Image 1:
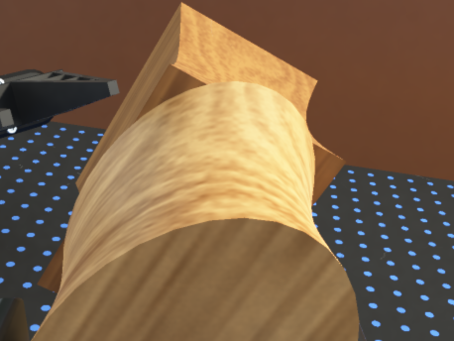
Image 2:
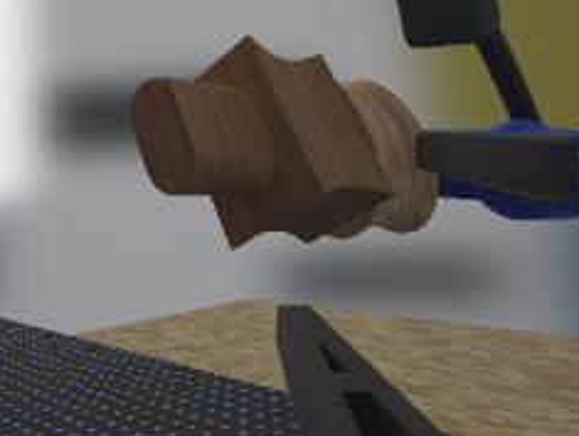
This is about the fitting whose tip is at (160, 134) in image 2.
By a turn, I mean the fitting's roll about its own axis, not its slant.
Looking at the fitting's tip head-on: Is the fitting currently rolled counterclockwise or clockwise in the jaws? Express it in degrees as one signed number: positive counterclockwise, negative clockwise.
31
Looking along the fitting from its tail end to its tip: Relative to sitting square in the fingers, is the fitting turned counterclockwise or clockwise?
clockwise
